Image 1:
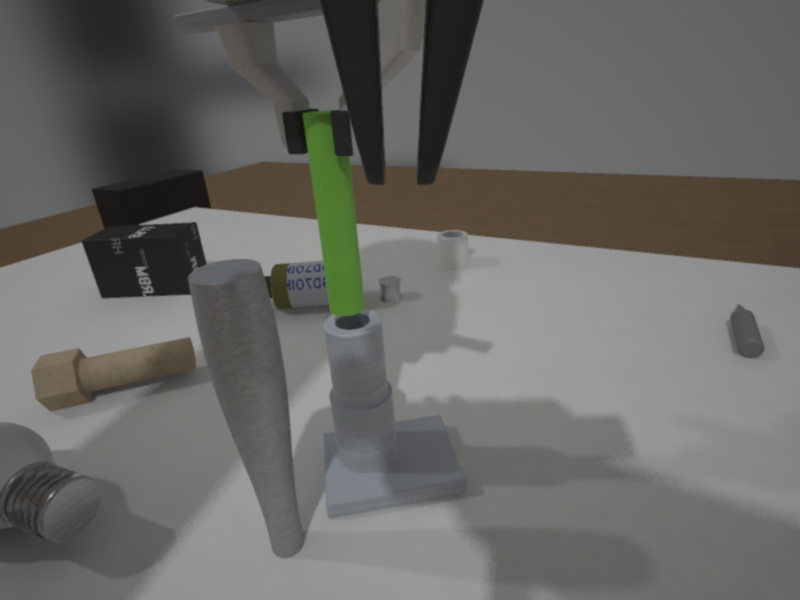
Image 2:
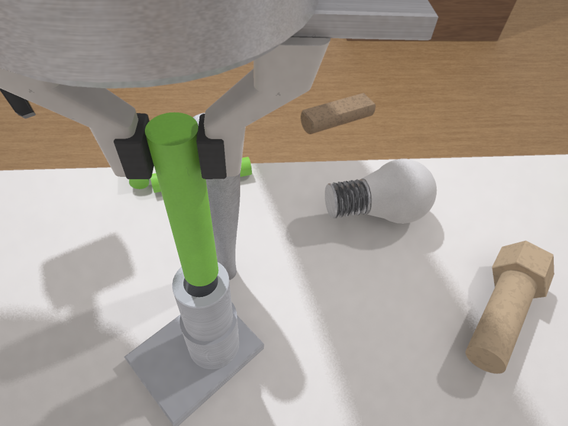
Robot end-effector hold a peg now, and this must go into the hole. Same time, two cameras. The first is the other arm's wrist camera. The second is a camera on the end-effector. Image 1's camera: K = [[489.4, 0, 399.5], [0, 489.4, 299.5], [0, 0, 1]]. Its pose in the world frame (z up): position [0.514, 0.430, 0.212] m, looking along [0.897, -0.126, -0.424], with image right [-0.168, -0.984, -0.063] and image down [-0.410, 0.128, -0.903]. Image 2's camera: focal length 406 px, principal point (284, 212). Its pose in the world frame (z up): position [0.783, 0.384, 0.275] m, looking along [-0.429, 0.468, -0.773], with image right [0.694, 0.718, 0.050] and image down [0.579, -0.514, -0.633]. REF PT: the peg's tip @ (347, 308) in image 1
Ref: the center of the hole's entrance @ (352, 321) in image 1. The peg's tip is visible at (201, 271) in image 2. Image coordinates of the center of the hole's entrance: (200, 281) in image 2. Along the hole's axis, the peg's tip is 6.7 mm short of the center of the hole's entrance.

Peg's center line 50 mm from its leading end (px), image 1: (333, 188)
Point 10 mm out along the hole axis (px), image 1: (350, 300)
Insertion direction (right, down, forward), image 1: [0.06, 0.90, 0.42]
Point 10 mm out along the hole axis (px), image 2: (198, 269)
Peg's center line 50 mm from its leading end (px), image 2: (185, 192)
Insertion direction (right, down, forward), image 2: [-0.05, 0.63, 0.77]
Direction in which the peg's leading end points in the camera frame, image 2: [-0.05, 0.63, 0.77]
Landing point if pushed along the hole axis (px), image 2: (202, 279)
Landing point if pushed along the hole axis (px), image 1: (349, 322)
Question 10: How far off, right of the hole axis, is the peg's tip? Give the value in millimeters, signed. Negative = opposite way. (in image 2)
1.1
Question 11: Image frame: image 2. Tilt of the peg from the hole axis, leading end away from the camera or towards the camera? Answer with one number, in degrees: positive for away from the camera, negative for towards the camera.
0
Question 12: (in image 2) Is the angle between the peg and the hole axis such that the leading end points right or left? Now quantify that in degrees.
0 degrees
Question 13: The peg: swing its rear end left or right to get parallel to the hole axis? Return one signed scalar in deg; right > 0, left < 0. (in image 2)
0
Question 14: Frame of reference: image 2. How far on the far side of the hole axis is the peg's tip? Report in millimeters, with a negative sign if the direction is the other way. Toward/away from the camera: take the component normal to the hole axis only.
1.0
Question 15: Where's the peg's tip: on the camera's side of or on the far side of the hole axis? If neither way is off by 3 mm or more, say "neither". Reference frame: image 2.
neither
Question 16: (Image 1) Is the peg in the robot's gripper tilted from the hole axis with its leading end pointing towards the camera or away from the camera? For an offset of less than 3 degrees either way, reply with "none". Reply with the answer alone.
none
